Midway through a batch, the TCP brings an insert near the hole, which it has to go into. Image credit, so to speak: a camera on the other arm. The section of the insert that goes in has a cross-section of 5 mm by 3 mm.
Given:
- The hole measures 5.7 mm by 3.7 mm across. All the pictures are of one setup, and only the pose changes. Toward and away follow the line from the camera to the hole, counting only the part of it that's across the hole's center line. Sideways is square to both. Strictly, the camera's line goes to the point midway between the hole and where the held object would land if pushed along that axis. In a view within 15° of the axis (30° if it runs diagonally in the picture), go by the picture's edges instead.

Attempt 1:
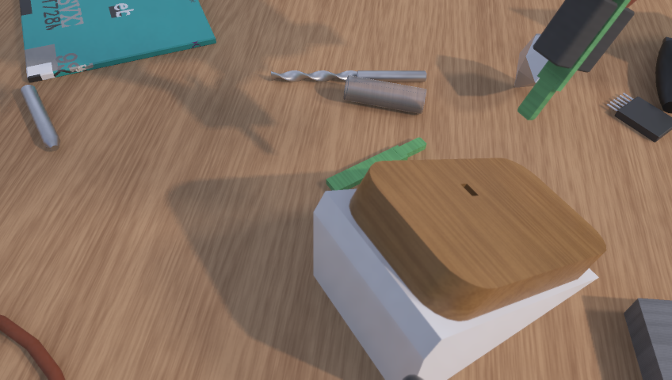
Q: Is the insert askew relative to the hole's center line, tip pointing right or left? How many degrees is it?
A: 0 degrees
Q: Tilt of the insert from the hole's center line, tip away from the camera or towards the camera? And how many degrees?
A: 0 degrees
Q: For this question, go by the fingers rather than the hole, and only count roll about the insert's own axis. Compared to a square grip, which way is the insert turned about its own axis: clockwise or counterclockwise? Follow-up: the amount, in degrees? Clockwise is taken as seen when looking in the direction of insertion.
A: 0 degrees
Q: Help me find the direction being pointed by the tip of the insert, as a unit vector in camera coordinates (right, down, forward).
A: [-0.43, 0.74, 0.51]

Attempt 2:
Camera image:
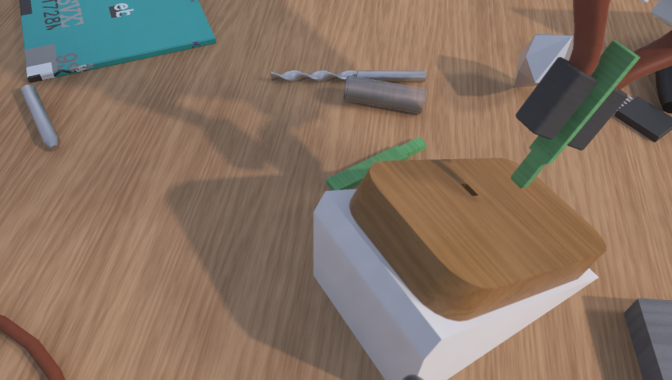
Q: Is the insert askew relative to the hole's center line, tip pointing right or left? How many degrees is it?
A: 0 degrees
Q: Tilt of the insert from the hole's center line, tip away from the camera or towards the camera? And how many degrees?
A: 6 degrees away
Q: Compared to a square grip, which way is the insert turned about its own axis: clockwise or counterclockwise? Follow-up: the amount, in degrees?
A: 16 degrees counterclockwise
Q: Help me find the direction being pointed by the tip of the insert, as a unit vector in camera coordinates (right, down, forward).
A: [-0.38, 0.71, 0.59]

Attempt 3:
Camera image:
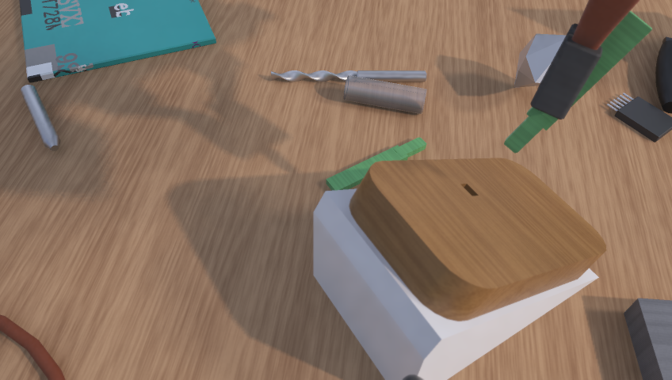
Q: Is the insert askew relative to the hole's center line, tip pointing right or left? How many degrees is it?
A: 8 degrees left
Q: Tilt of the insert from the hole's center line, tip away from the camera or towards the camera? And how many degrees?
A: 4 degrees away
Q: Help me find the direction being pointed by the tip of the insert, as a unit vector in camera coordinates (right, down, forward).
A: [-0.50, 0.63, 0.59]
